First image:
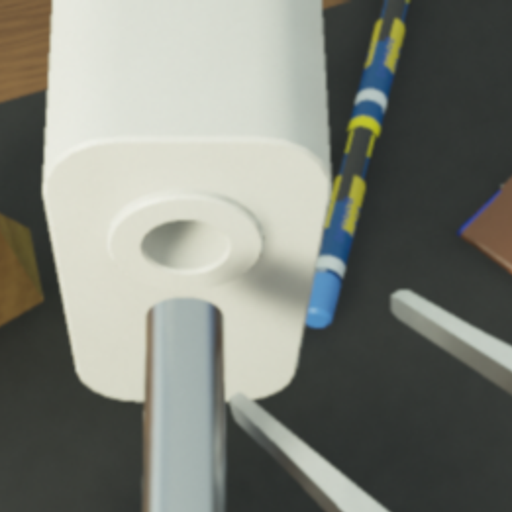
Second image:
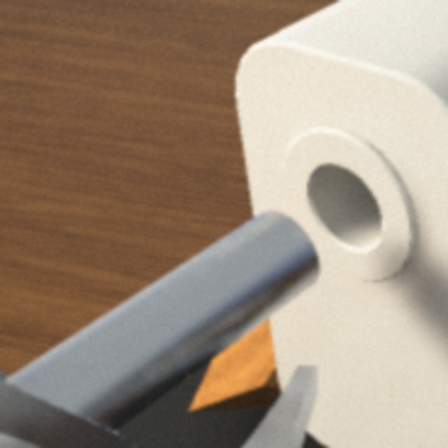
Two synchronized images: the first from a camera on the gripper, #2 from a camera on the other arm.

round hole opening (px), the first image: (185,248)
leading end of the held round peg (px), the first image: (184,319)
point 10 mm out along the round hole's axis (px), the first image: (185,302)
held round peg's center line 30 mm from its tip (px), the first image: (184,499)
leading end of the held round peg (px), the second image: (286,250)
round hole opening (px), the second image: (344,208)
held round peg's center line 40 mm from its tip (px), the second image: (59,407)
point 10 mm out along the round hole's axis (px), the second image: (299,239)
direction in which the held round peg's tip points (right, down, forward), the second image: [0.58, -0.53, 0.62]
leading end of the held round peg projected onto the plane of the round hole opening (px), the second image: (343,210)
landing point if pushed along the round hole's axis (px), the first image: (184,249)
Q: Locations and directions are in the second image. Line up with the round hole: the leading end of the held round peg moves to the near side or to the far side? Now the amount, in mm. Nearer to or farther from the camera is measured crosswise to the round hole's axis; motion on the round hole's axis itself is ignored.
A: near side, 0.3 mm
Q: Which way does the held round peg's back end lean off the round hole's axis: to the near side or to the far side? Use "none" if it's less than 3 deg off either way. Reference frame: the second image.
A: none
